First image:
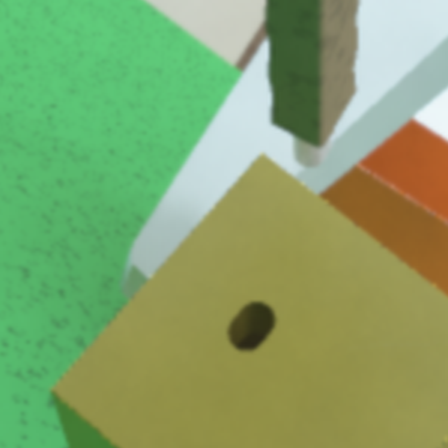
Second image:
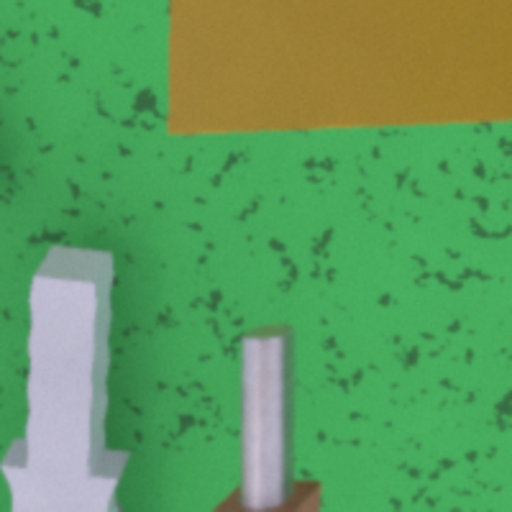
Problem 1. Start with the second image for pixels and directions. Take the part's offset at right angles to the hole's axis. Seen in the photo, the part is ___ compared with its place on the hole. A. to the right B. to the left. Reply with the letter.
B
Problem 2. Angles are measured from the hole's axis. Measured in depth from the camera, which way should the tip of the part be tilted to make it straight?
Away from the camera
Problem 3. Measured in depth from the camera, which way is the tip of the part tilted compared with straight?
Toward the camera
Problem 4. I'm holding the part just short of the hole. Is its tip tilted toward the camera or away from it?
Toward the camera.
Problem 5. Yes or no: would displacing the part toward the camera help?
No
